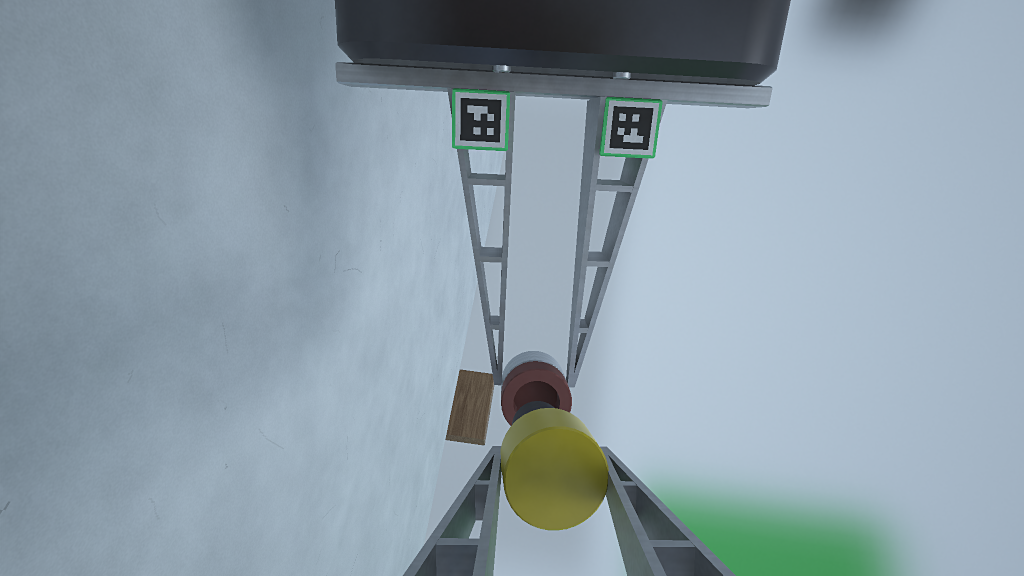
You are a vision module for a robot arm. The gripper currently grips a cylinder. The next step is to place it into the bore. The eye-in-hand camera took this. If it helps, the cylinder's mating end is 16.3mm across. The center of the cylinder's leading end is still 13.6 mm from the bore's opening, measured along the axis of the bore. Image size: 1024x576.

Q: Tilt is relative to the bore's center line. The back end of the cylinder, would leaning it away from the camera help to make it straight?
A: Yes

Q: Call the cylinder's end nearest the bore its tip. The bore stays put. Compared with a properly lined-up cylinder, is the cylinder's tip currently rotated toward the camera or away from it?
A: The tip is rotated 5° away from the camera.

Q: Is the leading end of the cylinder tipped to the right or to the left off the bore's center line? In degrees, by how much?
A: left, 4 degrees

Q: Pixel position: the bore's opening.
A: (536, 403)

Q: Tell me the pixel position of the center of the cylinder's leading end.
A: (536, 423)

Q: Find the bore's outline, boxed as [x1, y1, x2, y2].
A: [513, 381, 559, 425]

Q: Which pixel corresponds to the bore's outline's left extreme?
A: (513, 406)

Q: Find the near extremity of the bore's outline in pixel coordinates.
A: (533, 381)

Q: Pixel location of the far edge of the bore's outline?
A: (540, 424)

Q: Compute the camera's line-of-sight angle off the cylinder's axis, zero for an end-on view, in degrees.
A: 20 degrees

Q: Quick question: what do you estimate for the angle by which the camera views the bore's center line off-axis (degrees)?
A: 23 degrees

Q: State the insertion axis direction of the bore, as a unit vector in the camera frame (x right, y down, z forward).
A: [-0.02, -0.16, 0.99]

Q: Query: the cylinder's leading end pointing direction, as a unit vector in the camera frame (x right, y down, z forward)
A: [-0.08, -0.06, 0.99]

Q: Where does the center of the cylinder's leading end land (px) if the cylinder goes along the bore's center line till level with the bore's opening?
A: (533, 406)

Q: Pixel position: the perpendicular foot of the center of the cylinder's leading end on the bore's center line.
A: (539, 419)
